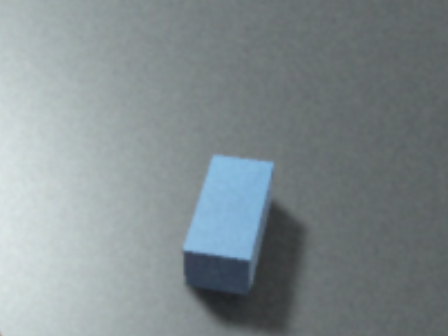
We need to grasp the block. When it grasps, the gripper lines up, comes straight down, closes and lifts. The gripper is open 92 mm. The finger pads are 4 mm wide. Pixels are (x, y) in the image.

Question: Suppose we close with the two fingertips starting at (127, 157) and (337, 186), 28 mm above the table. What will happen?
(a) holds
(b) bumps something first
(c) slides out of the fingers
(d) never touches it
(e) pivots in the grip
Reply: d
